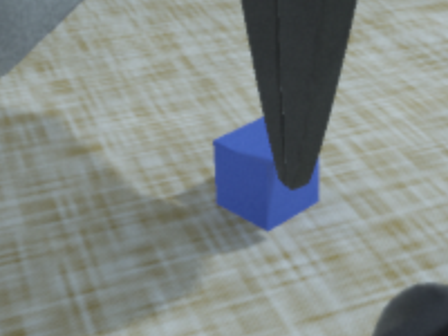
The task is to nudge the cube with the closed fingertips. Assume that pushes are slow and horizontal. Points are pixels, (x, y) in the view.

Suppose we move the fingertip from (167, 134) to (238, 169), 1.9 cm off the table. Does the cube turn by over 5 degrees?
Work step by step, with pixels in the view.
In the view, it goes mostly right.
The center of mass is at (267, 171). Projected to the push's height, it's at (266, 158).
The push's line passes below the center of mass.
Pushing right, below the center of mass, turns it counterclockwise.
Answer: Yes.
